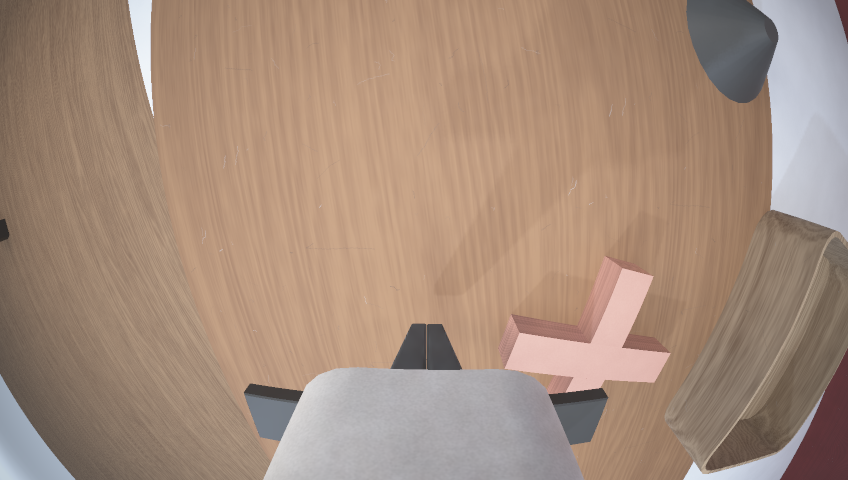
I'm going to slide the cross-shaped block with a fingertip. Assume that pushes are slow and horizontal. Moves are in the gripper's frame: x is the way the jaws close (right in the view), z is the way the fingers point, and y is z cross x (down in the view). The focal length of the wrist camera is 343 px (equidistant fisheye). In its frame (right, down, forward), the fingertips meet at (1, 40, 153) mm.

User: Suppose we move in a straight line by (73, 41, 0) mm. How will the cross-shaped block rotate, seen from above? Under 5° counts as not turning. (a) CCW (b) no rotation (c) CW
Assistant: a

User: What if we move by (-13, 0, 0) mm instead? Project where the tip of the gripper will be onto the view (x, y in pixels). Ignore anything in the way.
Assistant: (399, 327)

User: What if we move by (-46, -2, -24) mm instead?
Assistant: (312, 348)
